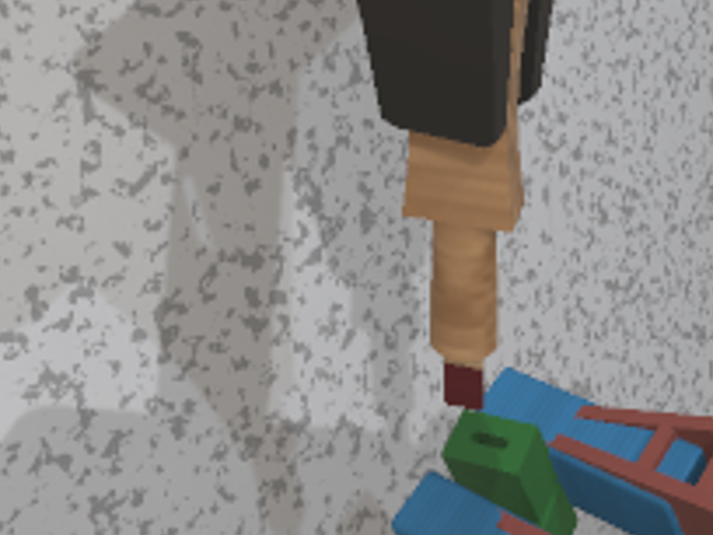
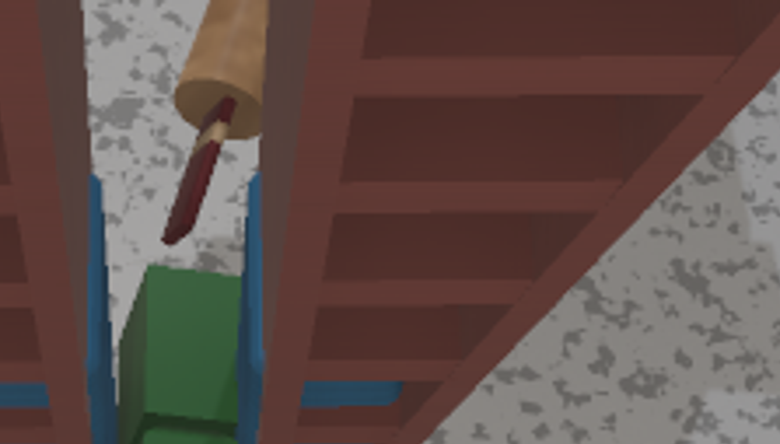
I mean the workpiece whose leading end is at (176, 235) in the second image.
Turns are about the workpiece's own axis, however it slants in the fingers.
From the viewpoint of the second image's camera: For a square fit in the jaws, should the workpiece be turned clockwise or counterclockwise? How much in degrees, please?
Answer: counterclockwise, 9°
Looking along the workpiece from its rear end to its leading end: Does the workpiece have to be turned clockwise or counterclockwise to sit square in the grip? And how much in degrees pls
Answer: clockwise, 9°
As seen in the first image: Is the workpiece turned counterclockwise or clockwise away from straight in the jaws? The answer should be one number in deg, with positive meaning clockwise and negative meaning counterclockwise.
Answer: -9
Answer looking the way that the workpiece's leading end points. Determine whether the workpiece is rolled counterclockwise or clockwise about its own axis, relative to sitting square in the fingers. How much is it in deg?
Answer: counterclockwise, 9°
